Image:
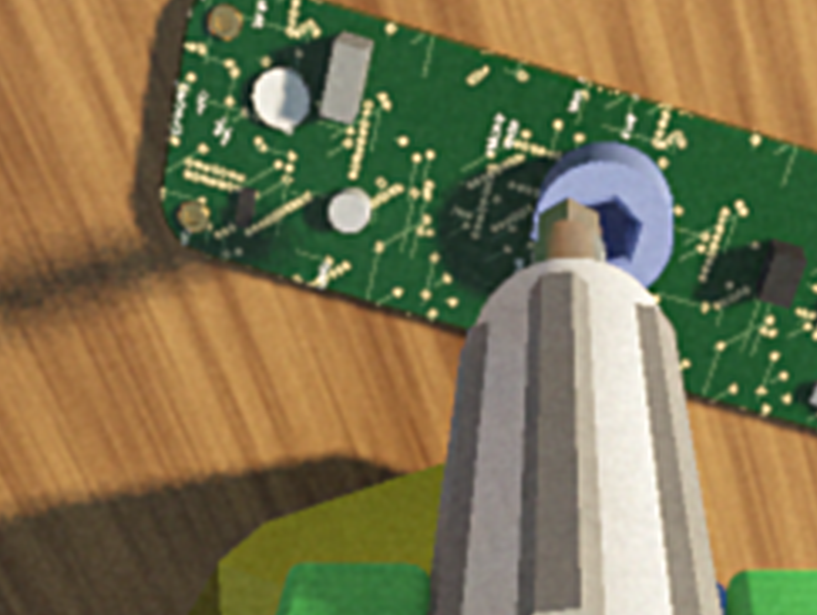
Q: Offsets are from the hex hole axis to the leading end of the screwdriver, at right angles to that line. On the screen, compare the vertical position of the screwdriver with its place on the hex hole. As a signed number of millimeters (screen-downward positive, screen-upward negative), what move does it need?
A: +6 mm
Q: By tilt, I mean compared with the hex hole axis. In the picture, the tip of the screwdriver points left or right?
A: left
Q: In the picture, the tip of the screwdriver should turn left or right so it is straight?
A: right
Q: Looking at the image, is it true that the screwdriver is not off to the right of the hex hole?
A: Yes
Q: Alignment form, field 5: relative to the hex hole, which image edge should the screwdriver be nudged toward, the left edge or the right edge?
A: Right edge
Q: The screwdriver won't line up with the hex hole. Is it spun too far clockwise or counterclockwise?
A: It's spun 15.4° too far counterclockwise.
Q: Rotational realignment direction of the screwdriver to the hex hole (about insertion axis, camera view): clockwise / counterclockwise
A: clockwise
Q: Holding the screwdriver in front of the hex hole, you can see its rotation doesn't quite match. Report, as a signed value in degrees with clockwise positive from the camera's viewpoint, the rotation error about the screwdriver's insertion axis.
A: -15.4 degrees
